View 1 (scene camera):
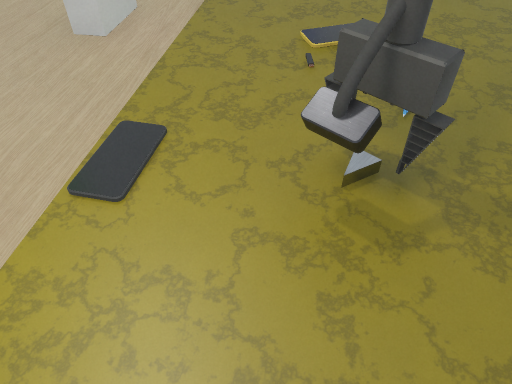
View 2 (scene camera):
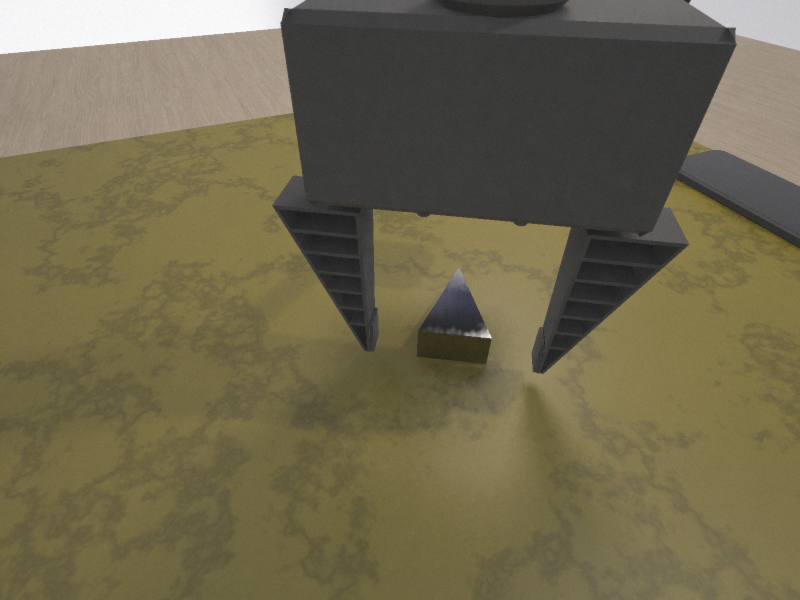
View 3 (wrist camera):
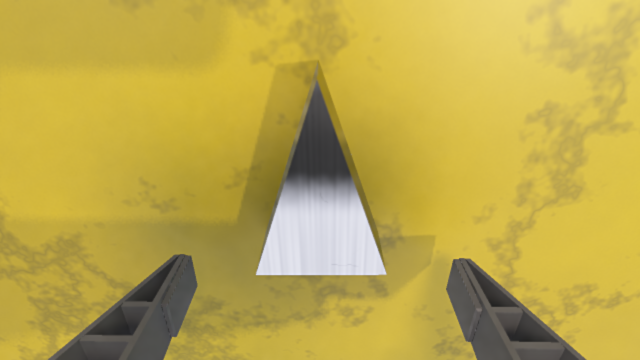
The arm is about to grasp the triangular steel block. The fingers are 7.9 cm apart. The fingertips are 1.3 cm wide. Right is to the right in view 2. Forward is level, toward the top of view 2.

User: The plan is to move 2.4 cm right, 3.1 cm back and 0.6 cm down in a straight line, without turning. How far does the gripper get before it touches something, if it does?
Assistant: All the way
